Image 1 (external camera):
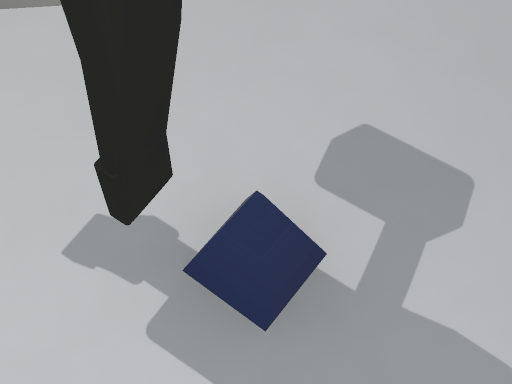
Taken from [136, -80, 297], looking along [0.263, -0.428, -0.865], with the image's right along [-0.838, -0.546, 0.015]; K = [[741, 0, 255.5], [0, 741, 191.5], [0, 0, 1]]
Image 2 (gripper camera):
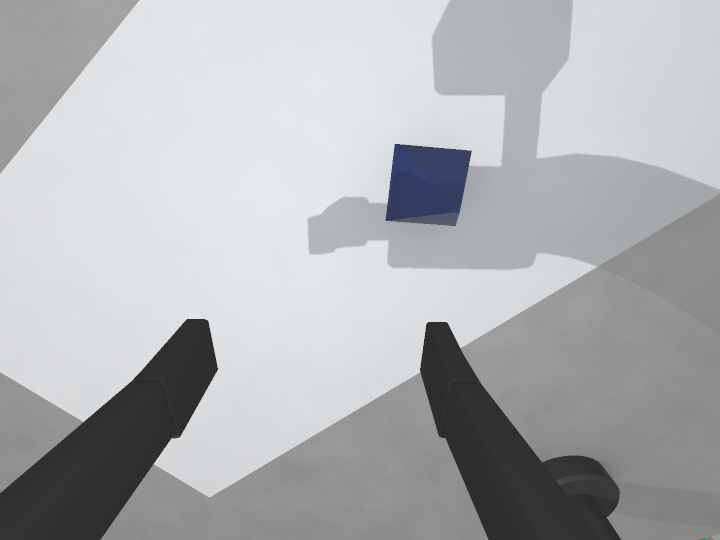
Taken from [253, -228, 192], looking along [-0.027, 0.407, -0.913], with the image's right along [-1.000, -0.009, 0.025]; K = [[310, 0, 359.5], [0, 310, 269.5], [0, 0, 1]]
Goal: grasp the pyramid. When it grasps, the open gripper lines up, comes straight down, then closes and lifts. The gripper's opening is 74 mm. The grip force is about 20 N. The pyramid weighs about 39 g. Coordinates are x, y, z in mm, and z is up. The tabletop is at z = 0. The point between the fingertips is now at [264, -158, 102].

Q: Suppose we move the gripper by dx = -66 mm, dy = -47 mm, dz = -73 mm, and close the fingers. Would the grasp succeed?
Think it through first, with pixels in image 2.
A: Open fingertips: [385, 178] and [528, 182]
Their height above the table: 29 mm
Way in: clear.
The fingers overlap it by 29 mm from their tips.
Width at the pads: 24 mm
Once gripped, the pads press on it about 20° from head-on.
Weight: about 39 g
Center of mass: [433, 191], 5 mm horizontally from the middle of where it's gripped
The pads can hold that.
Answer: Yes
